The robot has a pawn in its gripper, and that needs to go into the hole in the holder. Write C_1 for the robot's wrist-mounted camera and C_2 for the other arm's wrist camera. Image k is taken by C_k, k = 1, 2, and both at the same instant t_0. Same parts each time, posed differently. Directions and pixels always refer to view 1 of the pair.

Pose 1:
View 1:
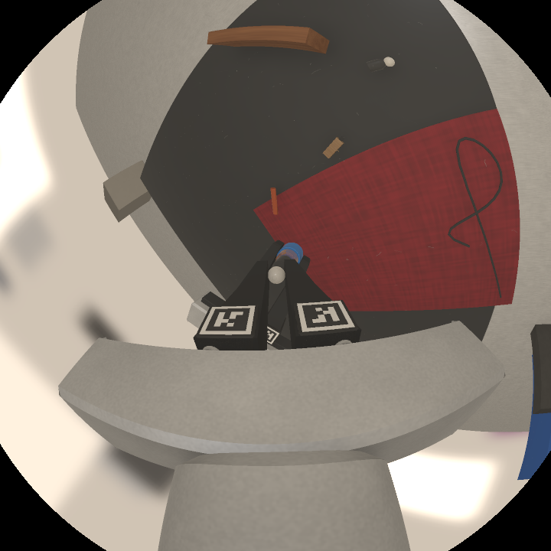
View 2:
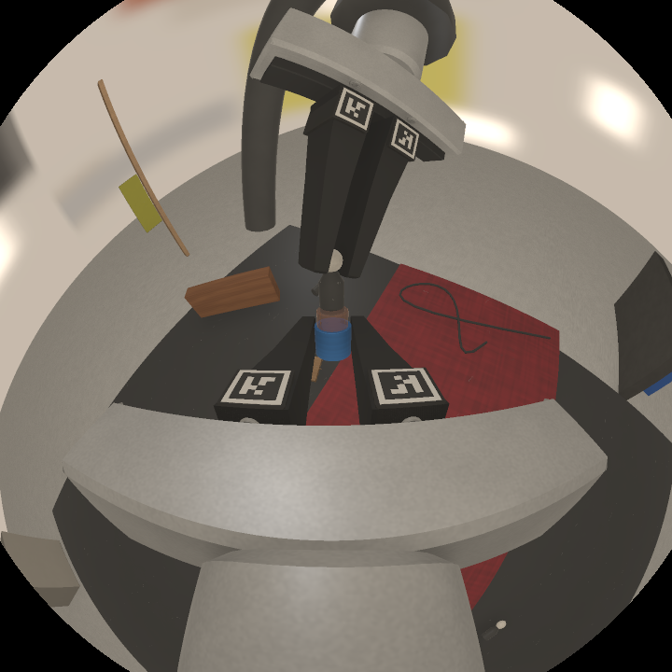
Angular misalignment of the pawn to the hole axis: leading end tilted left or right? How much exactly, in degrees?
0°
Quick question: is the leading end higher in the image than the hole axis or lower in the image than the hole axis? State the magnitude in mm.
0.0 mm
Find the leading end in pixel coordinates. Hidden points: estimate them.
(284, 263)

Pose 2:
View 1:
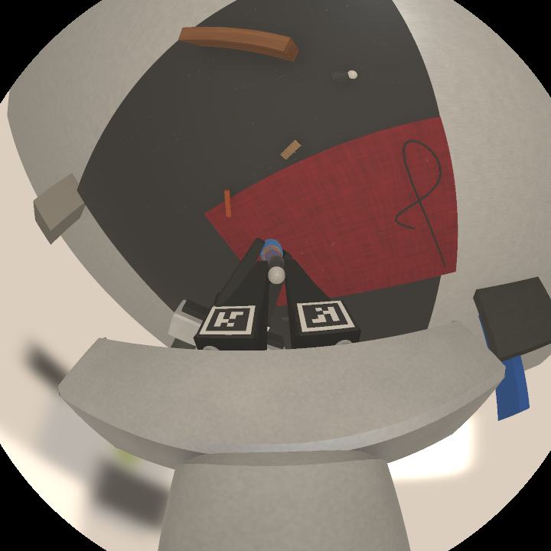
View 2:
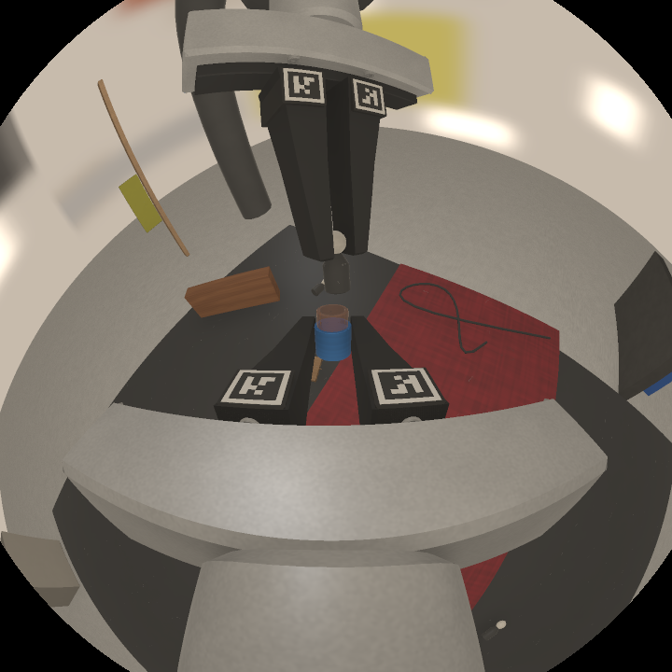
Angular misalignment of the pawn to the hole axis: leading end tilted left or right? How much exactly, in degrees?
Right, 4°
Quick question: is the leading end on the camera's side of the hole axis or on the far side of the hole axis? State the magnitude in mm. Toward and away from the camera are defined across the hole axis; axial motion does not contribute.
Far side, 1.8 mm
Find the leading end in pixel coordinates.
(276, 263)

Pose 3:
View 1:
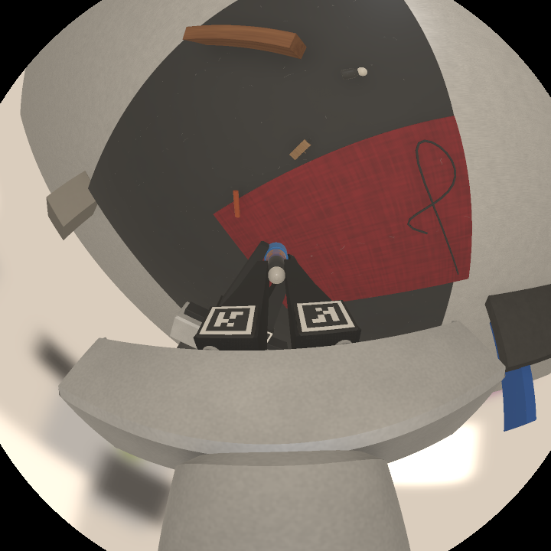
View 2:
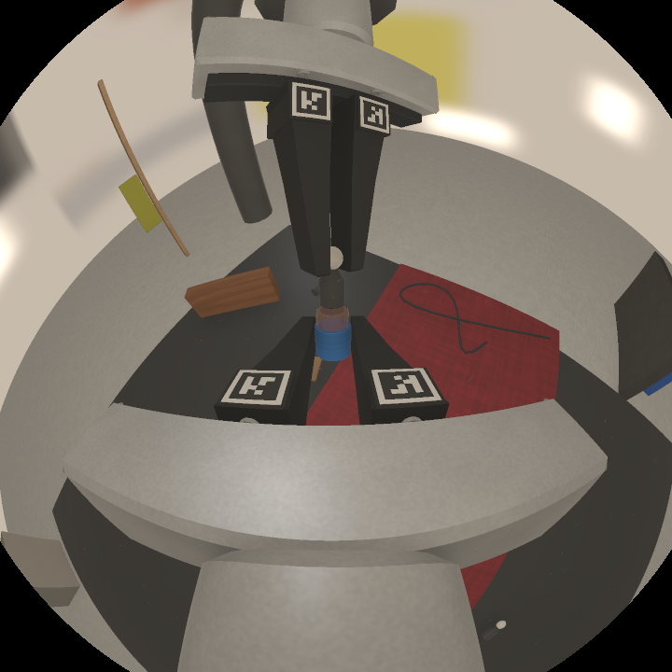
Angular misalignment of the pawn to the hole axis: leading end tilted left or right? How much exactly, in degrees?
0°
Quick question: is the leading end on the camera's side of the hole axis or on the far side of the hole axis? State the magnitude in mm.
0.0 mm
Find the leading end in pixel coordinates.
(276, 263)

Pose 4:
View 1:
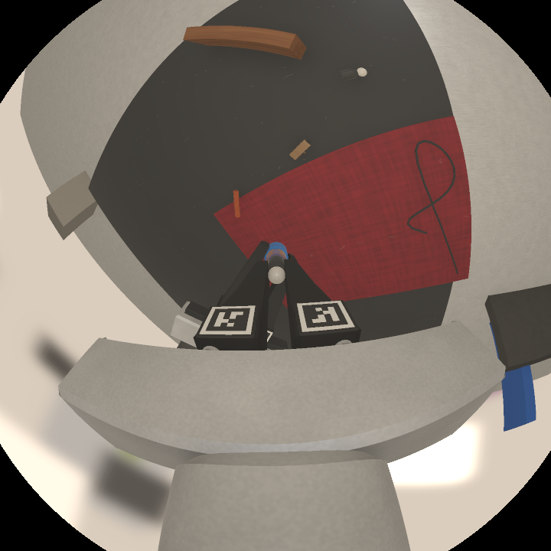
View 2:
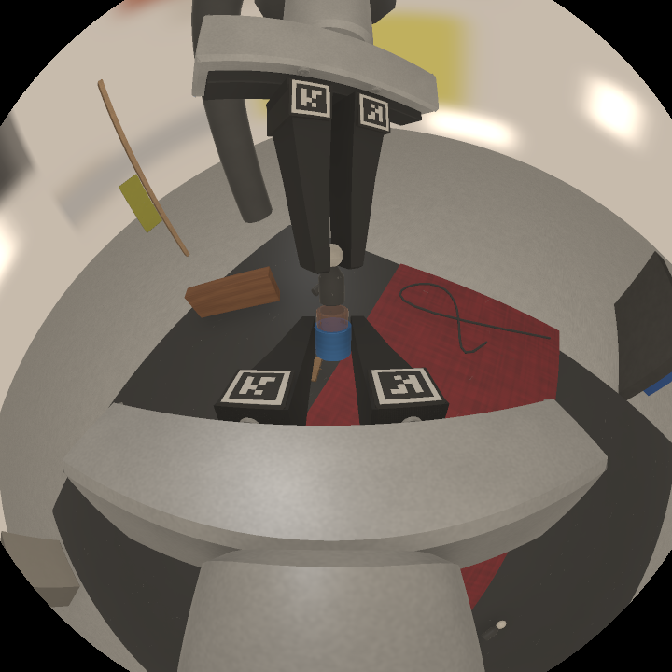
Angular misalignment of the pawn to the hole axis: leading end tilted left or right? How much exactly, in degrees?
0°
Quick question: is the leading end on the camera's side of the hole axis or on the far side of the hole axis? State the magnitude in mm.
0.0 mm
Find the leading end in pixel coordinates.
(276, 263)
